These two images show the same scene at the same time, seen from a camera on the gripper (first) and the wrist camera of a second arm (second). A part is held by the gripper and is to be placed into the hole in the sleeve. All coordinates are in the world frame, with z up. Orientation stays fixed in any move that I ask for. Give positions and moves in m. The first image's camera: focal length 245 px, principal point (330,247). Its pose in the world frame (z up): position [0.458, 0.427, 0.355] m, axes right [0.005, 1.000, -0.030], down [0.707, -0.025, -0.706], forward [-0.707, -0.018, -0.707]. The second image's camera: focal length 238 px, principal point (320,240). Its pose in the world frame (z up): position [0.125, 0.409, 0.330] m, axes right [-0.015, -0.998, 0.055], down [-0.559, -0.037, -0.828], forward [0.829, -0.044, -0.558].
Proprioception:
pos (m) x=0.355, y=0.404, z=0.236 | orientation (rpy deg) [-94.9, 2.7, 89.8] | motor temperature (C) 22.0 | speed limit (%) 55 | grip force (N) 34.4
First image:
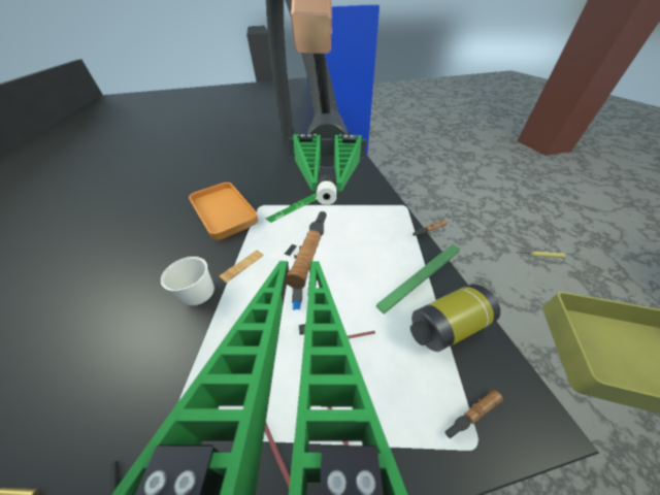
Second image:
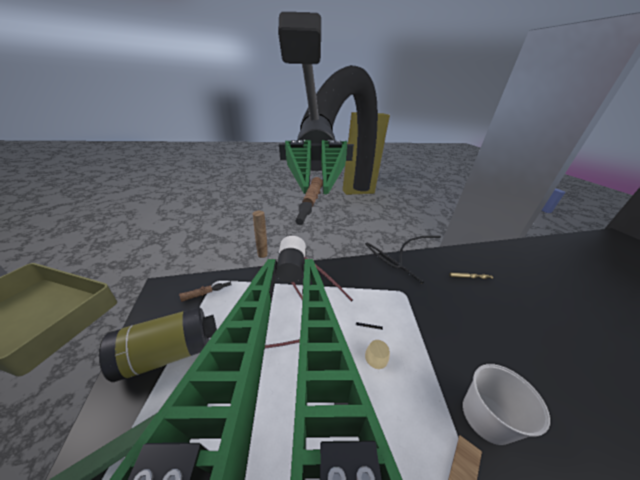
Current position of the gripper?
x=0.355, y=0.404, z=0.236

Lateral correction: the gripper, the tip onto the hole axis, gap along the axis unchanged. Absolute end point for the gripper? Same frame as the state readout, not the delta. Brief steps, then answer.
Now at x=0.355, y=0.404, z=0.236
Move by x=0.000, y=0.003, z=0.000
x: 0.355 + 0.000 = 0.355
y: 0.404 + 0.003 = 0.407
z: 0.236 + 0.000 = 0.236
Answer: x=0.355, y=0.407, z=0.236
